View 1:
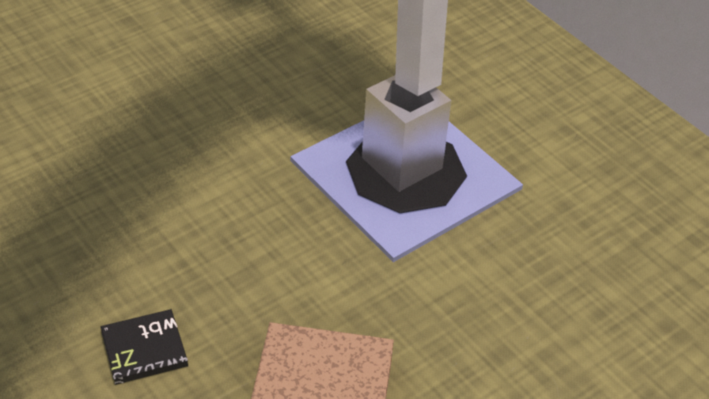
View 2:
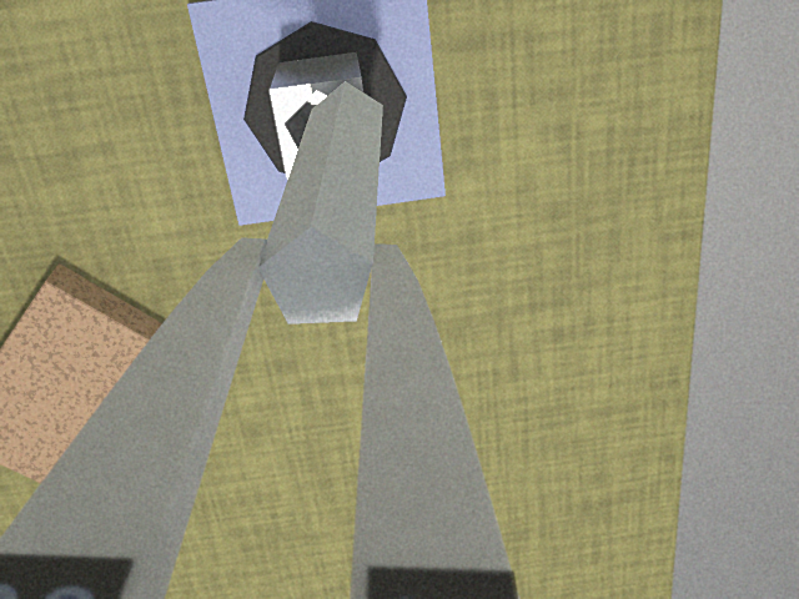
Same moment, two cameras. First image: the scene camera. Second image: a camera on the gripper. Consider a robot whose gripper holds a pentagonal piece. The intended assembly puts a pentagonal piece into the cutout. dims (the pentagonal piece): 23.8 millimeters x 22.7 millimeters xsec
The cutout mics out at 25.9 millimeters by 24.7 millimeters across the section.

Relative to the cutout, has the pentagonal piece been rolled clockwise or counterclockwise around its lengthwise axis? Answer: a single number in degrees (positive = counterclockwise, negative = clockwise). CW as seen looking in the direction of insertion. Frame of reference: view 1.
-4

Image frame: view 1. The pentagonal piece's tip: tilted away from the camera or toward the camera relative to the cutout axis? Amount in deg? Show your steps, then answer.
If it were straight, the pentagonal piece would be seen about 50° from end-on
It's seen about 44° from end-on
Its back end leans 50 - 44 = 6° toward the camera, so its tip points away from the camera
=> away, 6°

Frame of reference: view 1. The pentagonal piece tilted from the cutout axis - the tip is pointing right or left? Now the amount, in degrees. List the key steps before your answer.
Tip at (418, 78)
50 mm back along its center line: (422, 6)
If it were straight, that would be at (426, 0)
The difference has a component of 3.3 px left
At about 2.05 px/mm, that's 3.3 / 2.05 = 1.6 mm
Its back end leans asin(1.6 / 50) = 2° that way, so its tip points right
=> right, 2°

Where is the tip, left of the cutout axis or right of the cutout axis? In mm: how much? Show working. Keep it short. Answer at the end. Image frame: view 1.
Tip at (418, 78), cutout at (408, 94)
Gap along the axis ≈ 3.7 mm
Pushed straight in, it lands at (417, 84)
Its miss has a component of 7.7 px right
Scale that way ≈ 1.93 px/mm
Offset = 7.7 / 1.93 = 4.0 mm
=> right, 4.0 mm

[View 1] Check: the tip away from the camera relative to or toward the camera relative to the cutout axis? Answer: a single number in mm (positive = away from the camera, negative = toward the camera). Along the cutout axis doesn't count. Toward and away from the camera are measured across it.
9.0

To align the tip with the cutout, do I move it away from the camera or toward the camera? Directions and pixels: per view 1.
toward
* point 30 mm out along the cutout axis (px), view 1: (413, 49)
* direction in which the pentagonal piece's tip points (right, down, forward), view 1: [0.00, 0.62, 0.78]
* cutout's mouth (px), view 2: (323, 130)
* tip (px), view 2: (348, 118)
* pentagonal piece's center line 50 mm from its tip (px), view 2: (338, 172)
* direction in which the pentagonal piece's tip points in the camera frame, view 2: [0.00, -0.51, 0.86]
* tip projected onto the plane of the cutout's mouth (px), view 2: (348, 115)

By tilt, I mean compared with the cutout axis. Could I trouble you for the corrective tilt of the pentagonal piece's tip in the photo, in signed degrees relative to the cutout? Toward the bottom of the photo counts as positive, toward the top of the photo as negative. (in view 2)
+3°
